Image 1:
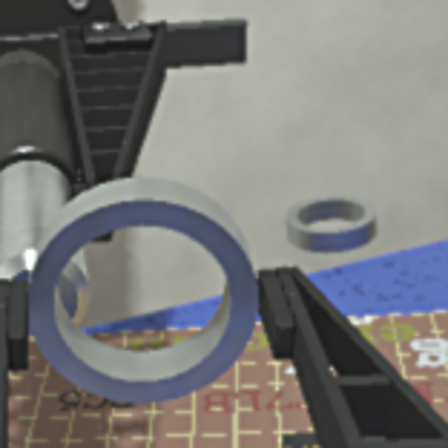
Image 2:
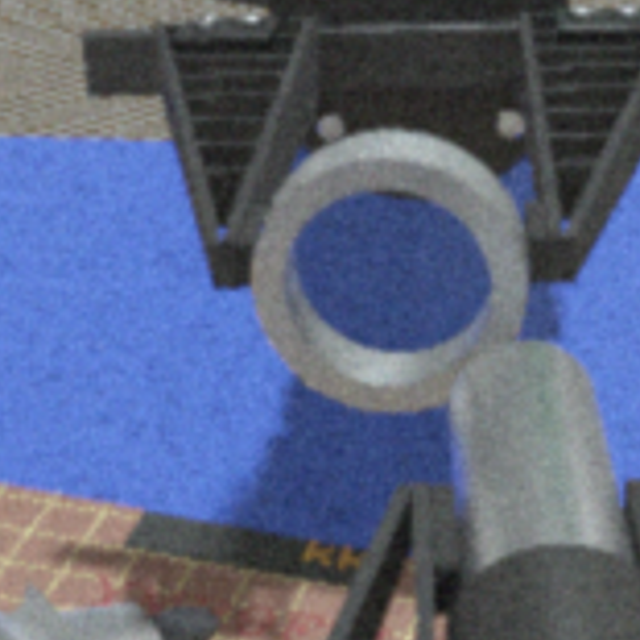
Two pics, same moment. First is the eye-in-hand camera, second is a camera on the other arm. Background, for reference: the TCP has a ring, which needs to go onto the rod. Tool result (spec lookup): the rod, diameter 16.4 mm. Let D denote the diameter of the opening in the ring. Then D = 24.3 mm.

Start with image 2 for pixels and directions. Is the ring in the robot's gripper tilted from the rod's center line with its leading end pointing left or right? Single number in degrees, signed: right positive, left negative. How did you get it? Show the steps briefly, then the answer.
Leading end at [387, 290]
10 mm back along its center line: [396, 256]
If it were straight, that would be at [387, 256]
The difference has a component of 8.5 px right
At about 8.31 px/mm, that's 8.5 / 8.31 = 1.0 mm
Its rear end leans asin(1.0 / 10) = 6° that way, so its leading end points left
Final answer: -6
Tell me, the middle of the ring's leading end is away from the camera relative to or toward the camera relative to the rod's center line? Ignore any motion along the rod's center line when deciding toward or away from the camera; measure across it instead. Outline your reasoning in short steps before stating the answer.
Image 2: leading end at [387, 290], rod at [521, 398]
Image 1: leading end at [140, 279], rod at [39, 302]
Let g be the gap along the axis, d the offset away from image 2's camera, and s the offset to the right in image 2
s ≈ -14.2 mm
In image 2 it looks 14.5 mm out along the axis: 0.47 g - 0.88 d - 0.08 s = 14.5
In image 1 it looks -2.1 mm out along the axis: 0.46 g + 0.88 d - 0.07 s = -2.1
Solving: g = 11.0 mm, d = -9.3 mm
Final answer: Toward
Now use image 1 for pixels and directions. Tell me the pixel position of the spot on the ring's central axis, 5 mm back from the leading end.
[141, 295]
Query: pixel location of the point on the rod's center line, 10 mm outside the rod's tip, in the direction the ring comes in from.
[41, 333]
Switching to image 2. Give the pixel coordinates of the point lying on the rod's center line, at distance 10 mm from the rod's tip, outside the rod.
[515, 358]
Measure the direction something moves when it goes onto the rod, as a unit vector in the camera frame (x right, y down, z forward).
[0.00, 0.52, -0.85]
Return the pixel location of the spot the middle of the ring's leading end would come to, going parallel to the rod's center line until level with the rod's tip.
[387, 332]
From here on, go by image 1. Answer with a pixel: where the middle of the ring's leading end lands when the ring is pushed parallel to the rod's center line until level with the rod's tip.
[131, 247]
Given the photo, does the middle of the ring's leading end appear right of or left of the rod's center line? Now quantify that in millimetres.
Right, 15.7 mm
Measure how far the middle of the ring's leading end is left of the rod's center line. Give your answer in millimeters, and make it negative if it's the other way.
-15.7
